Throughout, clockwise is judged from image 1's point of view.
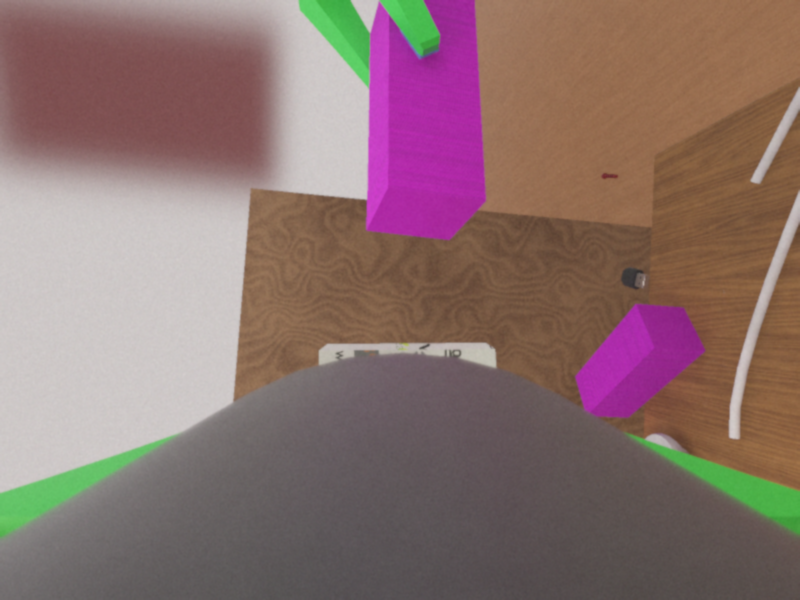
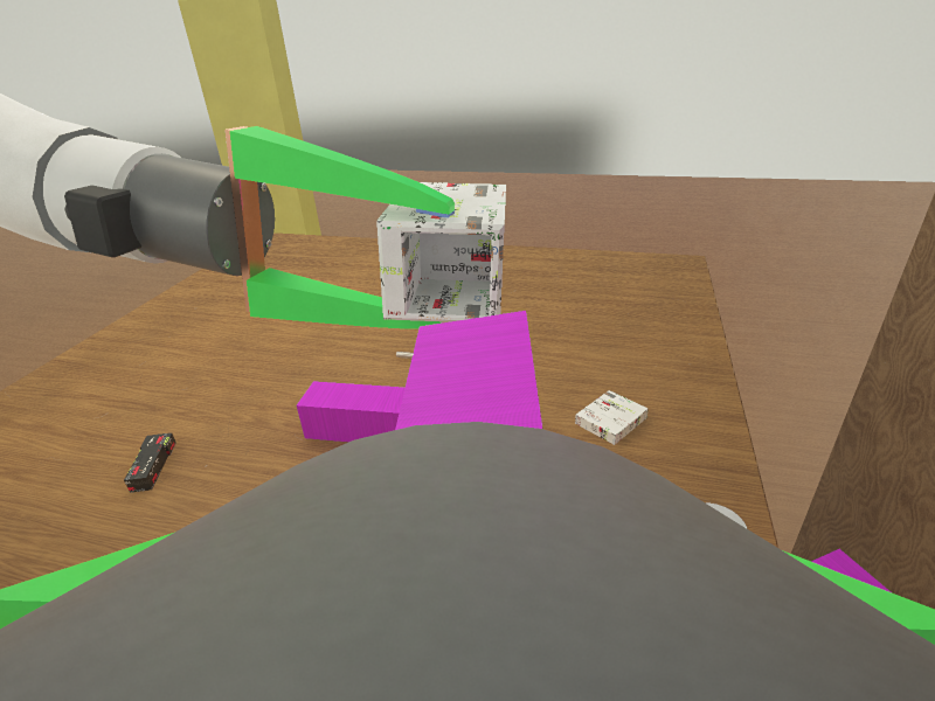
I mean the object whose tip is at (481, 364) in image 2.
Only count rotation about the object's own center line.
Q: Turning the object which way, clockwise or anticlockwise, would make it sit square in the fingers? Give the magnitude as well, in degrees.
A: 11 deg anticlockwise
